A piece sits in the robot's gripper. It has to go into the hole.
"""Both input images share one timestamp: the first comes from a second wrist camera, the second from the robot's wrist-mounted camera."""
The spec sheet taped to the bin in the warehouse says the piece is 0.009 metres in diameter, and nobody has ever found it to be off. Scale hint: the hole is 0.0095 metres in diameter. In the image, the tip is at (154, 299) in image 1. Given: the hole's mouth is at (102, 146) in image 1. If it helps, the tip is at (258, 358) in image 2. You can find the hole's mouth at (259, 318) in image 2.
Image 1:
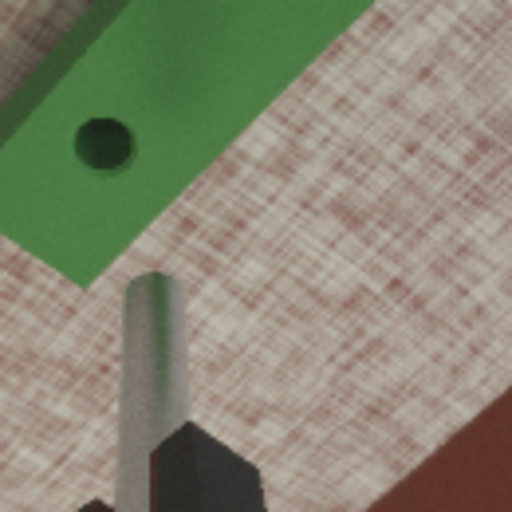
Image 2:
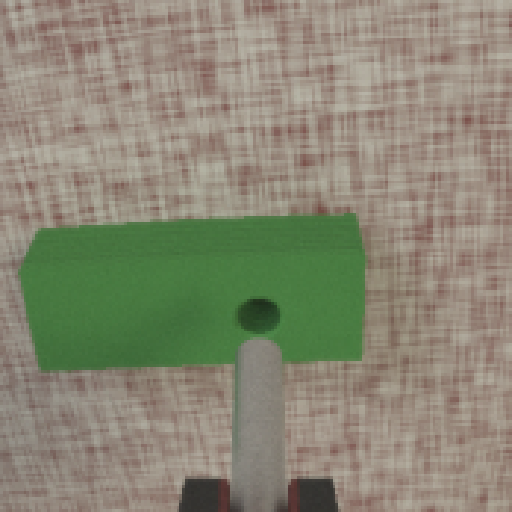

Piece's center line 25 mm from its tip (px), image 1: (154, 416)
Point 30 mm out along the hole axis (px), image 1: (93, 248)
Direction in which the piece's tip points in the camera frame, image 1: [0.00, -0.64, 0.77]
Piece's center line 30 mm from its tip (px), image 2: (258, 468)
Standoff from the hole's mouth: 31 mm
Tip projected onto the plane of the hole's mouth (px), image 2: (258, 275)
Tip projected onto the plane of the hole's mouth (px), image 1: (155, 188)

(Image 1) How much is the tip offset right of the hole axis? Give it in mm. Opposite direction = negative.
+9

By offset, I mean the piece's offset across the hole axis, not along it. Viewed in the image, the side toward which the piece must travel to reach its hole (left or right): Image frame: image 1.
Left

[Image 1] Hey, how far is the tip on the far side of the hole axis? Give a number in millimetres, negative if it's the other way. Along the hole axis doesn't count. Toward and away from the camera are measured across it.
+7

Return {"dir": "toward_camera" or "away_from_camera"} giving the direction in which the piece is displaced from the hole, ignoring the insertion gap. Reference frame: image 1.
{"dir": "away_from_camera"}

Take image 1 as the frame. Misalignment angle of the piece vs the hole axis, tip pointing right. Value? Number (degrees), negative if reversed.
0
